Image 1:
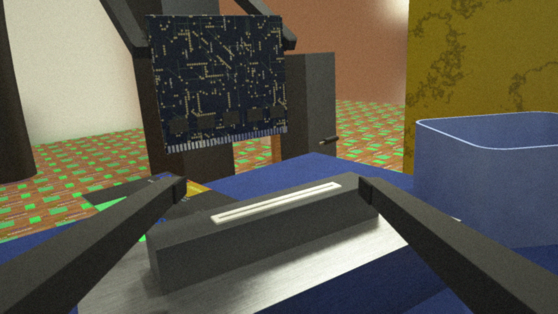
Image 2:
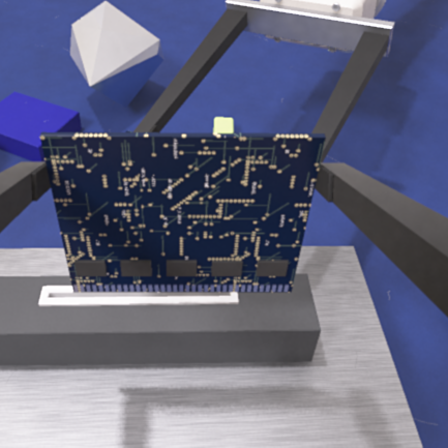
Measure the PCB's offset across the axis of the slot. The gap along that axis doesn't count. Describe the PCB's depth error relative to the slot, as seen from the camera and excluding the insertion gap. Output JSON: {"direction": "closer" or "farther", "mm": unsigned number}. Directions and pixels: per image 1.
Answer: {"direction": "farther", "mm": 11.3}

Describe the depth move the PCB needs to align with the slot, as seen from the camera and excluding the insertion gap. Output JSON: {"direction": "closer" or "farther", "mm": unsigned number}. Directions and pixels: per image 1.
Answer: {"direction": "closer", "mm": 11.3}

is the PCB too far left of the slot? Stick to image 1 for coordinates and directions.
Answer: yes

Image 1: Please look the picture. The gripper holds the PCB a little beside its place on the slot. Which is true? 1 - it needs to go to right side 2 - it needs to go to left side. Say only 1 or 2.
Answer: 1
